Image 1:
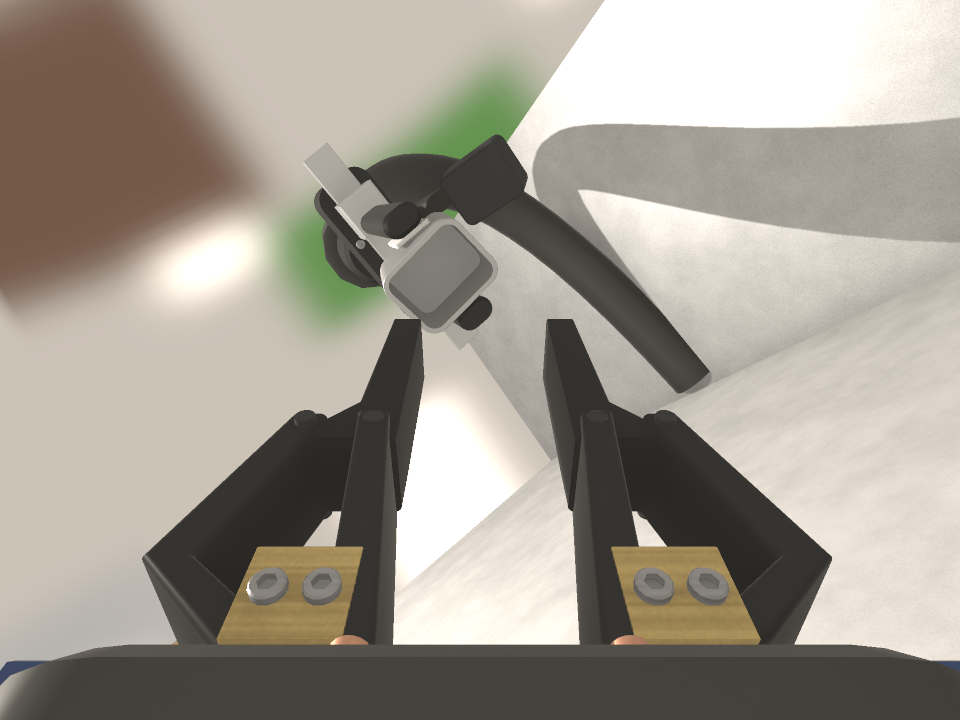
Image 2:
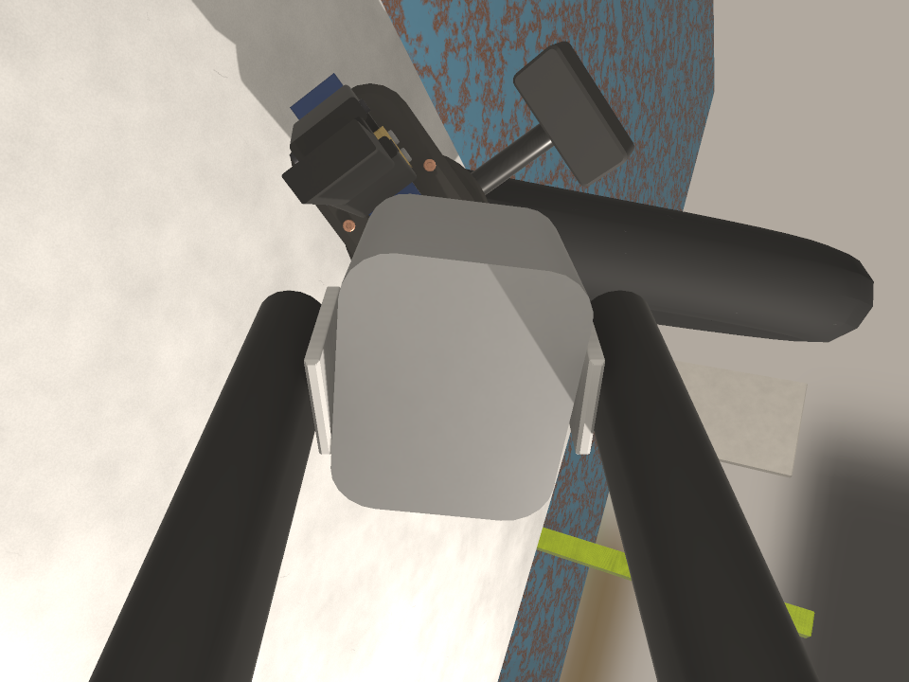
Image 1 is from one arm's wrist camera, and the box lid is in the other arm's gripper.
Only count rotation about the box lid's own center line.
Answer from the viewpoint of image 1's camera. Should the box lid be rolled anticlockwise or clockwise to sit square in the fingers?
Clockwise
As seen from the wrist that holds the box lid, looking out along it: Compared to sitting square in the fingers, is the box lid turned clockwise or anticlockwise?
Clockwise
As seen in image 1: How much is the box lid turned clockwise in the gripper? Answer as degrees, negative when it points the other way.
-7
